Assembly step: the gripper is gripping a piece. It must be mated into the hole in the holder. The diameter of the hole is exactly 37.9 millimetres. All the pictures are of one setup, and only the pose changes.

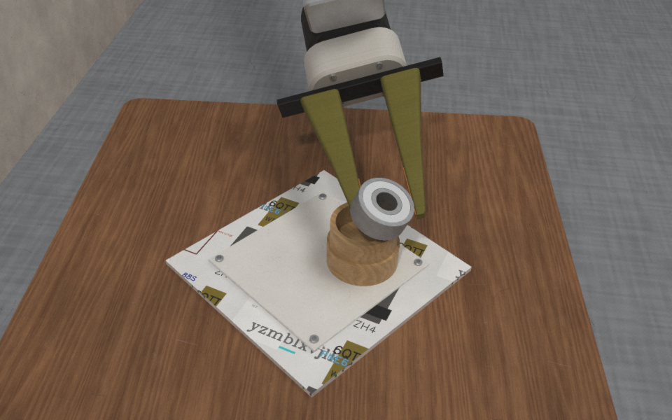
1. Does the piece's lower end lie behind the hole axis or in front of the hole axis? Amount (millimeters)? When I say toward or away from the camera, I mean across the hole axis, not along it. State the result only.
In front, 3.5 mm

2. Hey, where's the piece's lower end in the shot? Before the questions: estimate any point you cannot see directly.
x=377, y=215

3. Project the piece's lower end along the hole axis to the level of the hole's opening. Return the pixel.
x=376, y=226

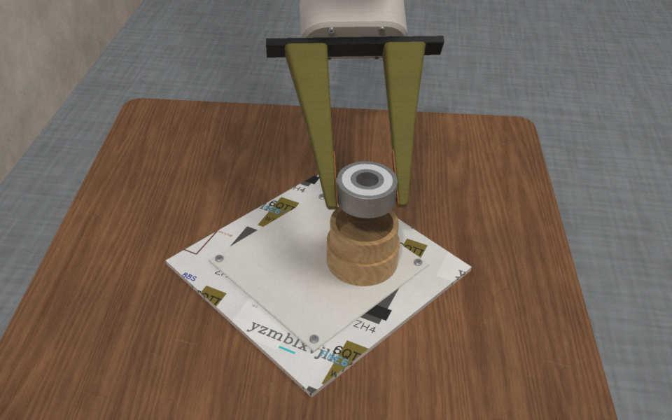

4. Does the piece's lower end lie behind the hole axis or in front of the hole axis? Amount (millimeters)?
0.0 mm

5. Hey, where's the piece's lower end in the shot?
x=366, y=198

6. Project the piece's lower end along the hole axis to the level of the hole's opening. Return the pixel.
x=364, y=221

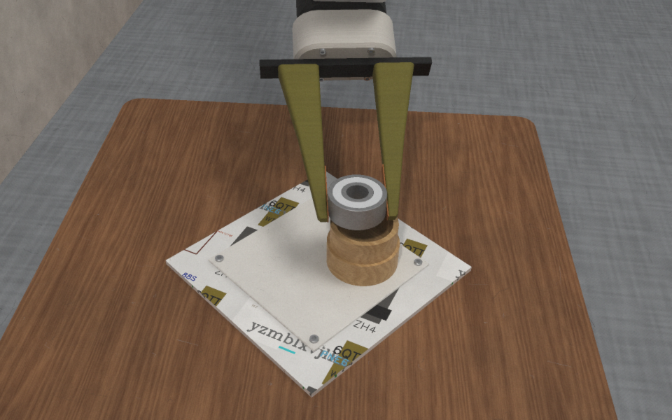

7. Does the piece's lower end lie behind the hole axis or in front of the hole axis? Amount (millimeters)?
Behind, 1.3 mm

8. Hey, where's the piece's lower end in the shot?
x=356, y=211

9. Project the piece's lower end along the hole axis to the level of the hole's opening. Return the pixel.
x=356, y=220

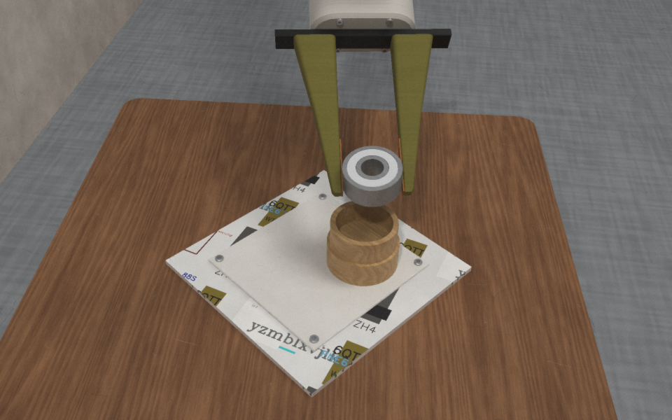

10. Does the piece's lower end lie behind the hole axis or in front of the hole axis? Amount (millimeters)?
Behind, 6.4 mm

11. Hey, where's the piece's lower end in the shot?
x=372, y=184

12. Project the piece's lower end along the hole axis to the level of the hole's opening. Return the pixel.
x=369, y=215
